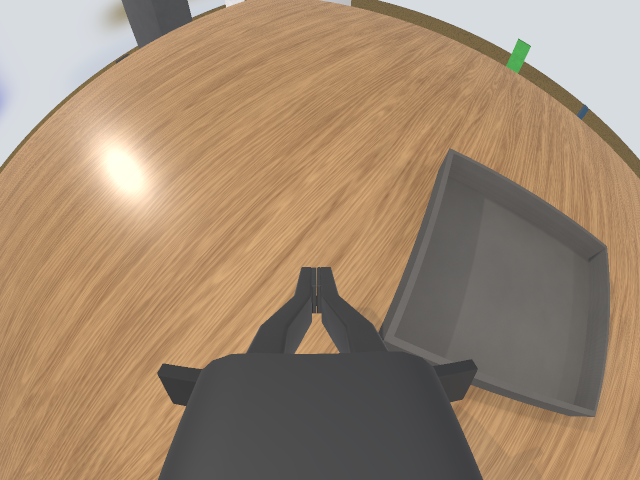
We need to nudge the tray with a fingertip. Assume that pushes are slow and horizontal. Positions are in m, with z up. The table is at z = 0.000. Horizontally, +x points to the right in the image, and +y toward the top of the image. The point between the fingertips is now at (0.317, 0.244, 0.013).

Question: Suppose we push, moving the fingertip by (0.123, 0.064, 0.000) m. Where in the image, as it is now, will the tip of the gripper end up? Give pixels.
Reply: (477, 195)

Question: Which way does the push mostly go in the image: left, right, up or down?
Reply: right

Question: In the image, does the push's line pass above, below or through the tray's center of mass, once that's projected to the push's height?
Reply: Above it

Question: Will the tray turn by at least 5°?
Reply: Yes.
